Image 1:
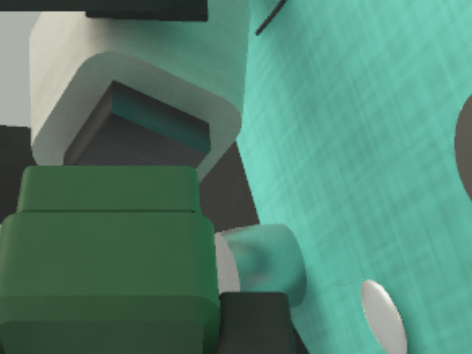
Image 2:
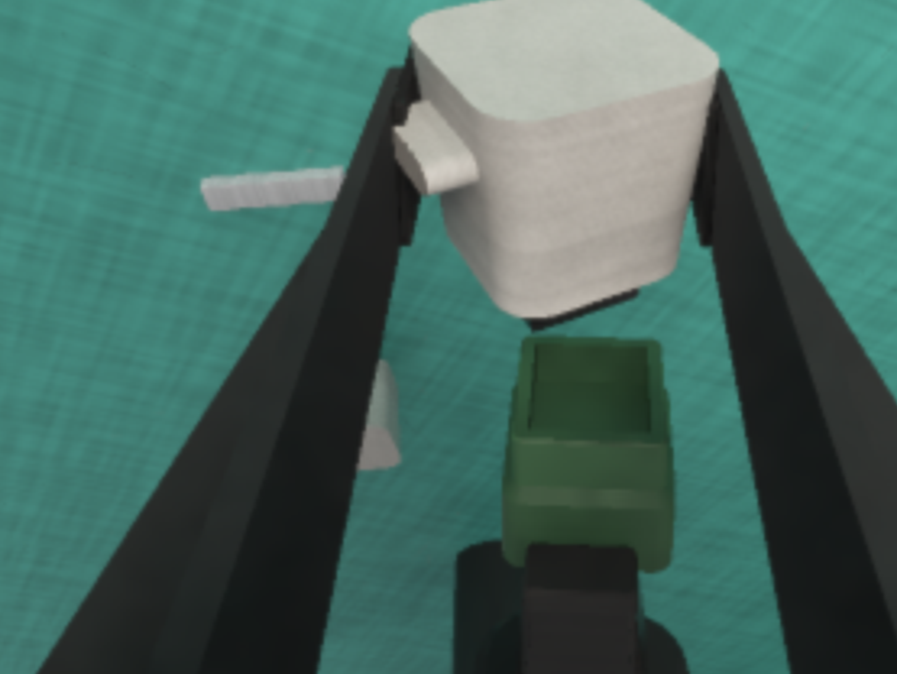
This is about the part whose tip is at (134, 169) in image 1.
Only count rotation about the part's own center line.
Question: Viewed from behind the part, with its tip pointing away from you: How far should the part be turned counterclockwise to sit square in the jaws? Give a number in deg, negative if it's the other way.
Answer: -27
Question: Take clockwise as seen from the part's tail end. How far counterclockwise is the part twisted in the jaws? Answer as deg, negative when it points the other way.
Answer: 27
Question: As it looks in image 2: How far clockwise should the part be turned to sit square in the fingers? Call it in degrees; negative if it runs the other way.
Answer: 27
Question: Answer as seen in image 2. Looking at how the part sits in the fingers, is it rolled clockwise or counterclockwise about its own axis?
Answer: counterclockwise
